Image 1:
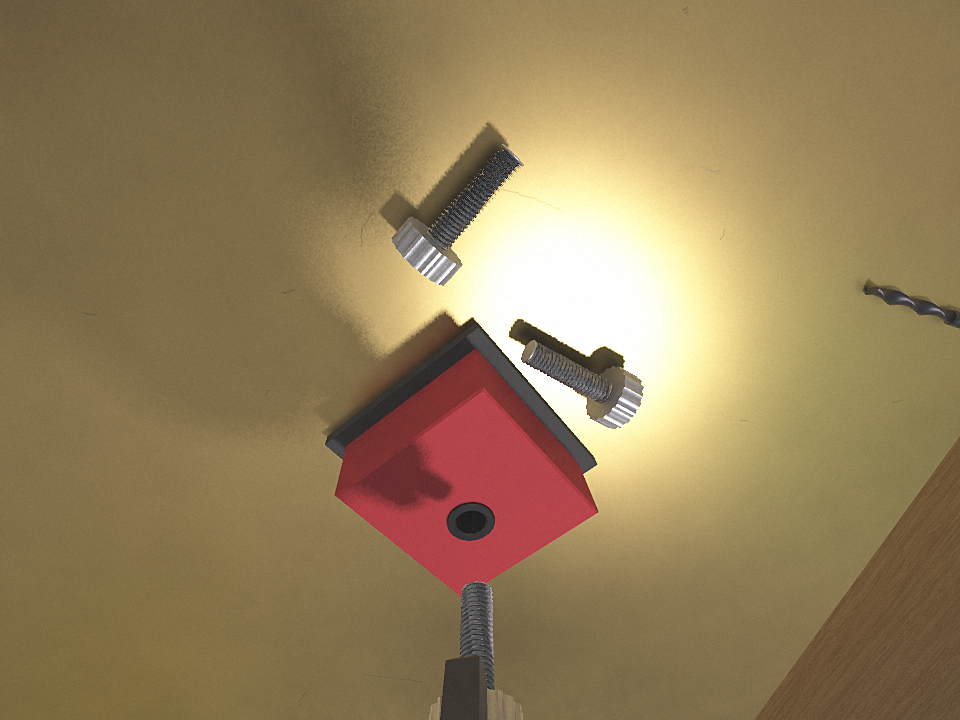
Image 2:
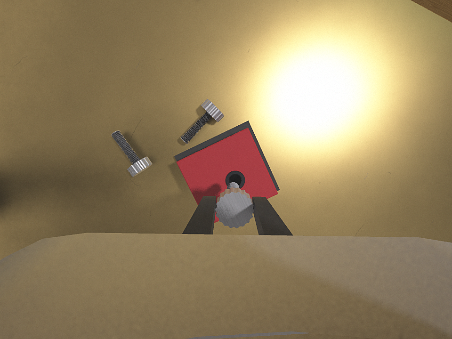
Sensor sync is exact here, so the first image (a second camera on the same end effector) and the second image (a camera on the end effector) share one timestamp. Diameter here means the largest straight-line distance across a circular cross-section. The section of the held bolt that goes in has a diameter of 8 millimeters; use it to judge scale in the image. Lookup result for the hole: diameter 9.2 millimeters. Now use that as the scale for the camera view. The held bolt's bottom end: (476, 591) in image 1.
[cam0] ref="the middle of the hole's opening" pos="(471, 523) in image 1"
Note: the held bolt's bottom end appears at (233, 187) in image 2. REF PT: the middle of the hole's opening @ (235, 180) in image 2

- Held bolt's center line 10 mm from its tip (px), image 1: (476, 626)
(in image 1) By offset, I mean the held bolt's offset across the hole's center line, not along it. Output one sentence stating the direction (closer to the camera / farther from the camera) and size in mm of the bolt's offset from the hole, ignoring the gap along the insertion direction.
The bolt is 2.4 mm closer to the camera.
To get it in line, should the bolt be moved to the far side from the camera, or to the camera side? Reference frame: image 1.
To the far side from the camera, 2.4 mm.
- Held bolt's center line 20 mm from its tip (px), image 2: (233, 198)
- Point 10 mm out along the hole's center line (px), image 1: (473, 548)
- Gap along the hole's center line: 2.66 cm
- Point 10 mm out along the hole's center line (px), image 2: (235, 183)
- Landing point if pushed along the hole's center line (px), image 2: (232, 180)
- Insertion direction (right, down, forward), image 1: [-0.09, -0.44, 0.89]
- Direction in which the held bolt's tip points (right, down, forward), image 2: [0.01, -0.22, 0.98]
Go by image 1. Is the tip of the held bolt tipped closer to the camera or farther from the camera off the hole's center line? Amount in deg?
0.5 degrees closer
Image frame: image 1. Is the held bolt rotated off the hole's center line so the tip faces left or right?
Right
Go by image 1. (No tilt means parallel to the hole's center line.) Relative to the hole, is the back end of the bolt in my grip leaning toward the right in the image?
No
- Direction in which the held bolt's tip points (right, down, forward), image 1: [0.00, -0.45, 0.89]
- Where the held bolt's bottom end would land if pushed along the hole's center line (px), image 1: (469, 517)
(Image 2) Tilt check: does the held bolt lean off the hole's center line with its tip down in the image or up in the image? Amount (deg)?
5.0 degrees up
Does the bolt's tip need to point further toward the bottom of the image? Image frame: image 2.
Yes
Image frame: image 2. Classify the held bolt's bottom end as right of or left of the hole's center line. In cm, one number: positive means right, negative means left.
-0.24
